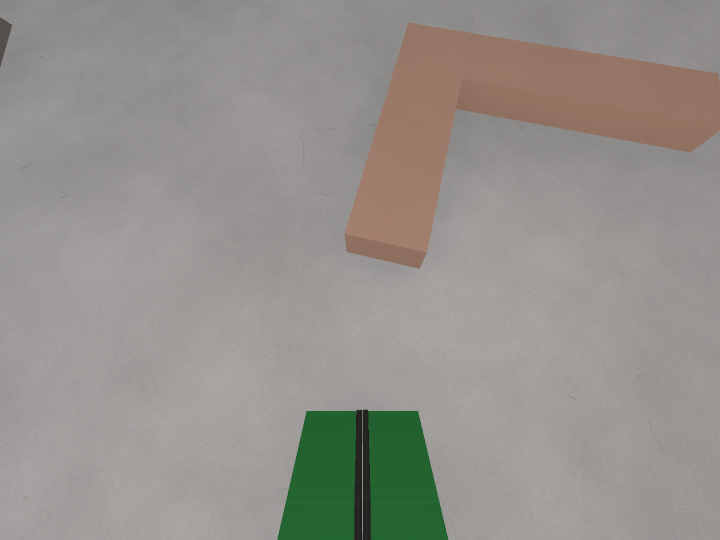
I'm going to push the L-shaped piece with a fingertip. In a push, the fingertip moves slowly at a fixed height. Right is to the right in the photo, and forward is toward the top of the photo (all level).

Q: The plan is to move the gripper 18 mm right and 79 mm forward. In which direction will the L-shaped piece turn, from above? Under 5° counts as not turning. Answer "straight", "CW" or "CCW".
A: CW

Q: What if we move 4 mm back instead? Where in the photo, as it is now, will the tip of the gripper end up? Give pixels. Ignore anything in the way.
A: (364, 452)

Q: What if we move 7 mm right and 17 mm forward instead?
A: (387, 369)

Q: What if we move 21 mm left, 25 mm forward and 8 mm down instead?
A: (298, 348)
